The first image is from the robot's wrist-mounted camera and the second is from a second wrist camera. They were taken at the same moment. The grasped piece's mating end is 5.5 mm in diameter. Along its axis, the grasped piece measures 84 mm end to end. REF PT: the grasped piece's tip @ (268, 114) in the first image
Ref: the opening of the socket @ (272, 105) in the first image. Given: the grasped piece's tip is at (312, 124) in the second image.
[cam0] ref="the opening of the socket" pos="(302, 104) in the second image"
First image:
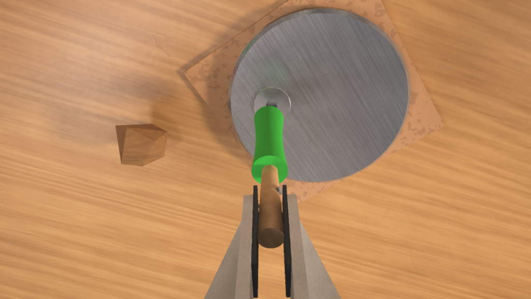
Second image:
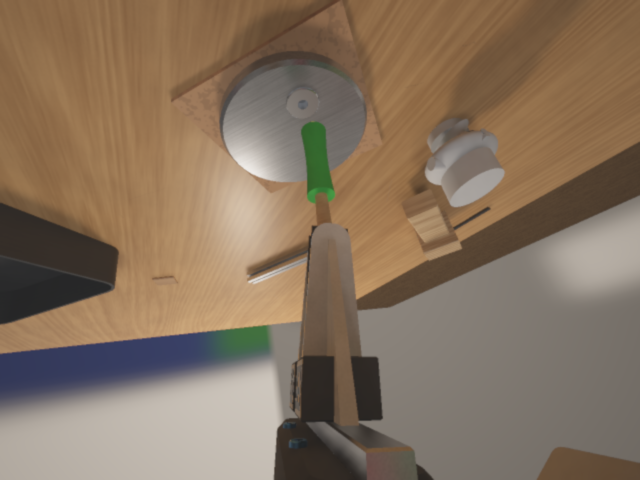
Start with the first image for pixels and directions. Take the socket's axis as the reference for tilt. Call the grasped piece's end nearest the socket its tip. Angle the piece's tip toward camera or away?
away

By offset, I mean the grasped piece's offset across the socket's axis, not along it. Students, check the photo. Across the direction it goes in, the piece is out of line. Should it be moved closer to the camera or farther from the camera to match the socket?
Farther

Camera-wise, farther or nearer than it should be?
Nearer

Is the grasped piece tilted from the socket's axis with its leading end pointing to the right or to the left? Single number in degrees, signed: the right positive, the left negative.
-2
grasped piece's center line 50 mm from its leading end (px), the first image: (269, 173)
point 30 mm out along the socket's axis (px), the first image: (271, 127)
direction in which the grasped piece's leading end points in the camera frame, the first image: [-0.01, -0.52, 0.86]
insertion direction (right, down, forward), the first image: [0.01, -0.43, 0.90]
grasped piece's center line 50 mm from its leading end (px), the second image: (321, 198)
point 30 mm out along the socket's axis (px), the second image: (312, 141)
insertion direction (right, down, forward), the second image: [-0.21, -0.89, 0.41]
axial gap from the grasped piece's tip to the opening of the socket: 18 mm
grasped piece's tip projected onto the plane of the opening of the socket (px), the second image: (306, 102)
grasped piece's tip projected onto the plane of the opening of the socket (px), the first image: (269, 101)

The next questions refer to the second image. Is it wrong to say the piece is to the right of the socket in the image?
No

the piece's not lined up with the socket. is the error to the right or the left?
to the right
